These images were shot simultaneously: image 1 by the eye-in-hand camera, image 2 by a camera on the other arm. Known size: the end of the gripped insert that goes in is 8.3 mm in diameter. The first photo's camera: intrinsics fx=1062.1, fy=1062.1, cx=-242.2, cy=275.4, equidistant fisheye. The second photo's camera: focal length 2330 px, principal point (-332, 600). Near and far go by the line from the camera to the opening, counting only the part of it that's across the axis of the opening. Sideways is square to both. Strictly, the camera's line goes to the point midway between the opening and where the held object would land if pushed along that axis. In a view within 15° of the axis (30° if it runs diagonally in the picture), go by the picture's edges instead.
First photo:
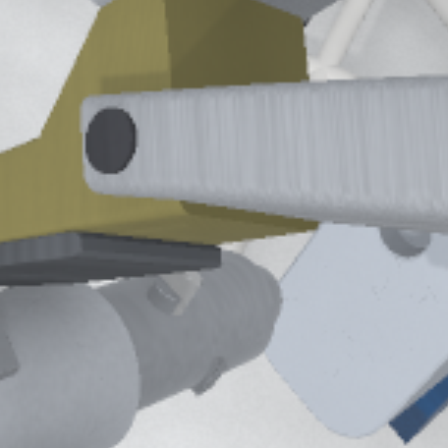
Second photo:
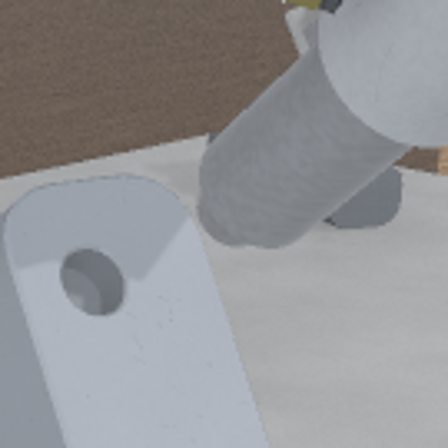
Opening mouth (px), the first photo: (403, 227)
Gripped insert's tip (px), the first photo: (256, 296)
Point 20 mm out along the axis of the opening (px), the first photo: (338, 261)
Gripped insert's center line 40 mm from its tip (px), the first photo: (29, 381)
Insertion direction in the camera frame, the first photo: [0.85, -0.25, 0.47]
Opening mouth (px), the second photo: (95, 280)
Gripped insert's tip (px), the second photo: (229, 213)
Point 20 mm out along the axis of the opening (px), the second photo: (180, 211)
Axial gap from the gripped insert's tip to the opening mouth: 31.8 mm
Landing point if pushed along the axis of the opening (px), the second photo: (87, 323)
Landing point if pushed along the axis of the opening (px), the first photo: (370, 239)
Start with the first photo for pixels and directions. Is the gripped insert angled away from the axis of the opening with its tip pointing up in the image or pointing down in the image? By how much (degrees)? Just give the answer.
Down, 3 deg
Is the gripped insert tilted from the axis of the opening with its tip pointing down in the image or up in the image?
Down
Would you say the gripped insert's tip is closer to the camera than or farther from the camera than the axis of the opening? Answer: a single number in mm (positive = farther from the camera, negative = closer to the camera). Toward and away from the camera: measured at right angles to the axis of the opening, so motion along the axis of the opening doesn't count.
+6.0
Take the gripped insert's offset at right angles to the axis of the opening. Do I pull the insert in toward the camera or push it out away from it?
Pull it in toward the camera, 6.0 mm.
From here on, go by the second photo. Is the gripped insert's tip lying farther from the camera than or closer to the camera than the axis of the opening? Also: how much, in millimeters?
Closer, 4.9 mm
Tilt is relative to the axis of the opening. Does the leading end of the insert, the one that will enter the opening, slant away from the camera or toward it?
away
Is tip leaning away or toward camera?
away
